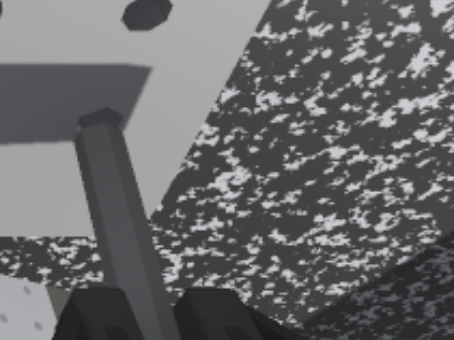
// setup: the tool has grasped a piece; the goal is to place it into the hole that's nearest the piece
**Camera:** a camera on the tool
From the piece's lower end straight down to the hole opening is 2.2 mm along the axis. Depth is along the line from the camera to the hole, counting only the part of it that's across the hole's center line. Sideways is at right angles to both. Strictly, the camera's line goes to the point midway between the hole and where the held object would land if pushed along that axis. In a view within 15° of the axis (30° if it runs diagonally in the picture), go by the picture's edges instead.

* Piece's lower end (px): [97, 136]
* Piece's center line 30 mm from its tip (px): [145, 324]
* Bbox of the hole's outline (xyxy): [75, 109, 123, 142]
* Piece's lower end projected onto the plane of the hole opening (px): [93, 126]
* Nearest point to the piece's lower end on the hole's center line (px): [104, 136]

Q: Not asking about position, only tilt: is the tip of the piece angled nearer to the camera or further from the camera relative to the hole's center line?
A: Nearer

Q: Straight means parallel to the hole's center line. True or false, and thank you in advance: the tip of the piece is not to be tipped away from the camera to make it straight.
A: False

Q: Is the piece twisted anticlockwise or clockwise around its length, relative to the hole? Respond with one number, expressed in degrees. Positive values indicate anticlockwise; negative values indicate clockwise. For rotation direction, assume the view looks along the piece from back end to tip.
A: 0

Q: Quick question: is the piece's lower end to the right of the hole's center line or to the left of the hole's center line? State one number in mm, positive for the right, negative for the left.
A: -0.9
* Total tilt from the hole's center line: 11°
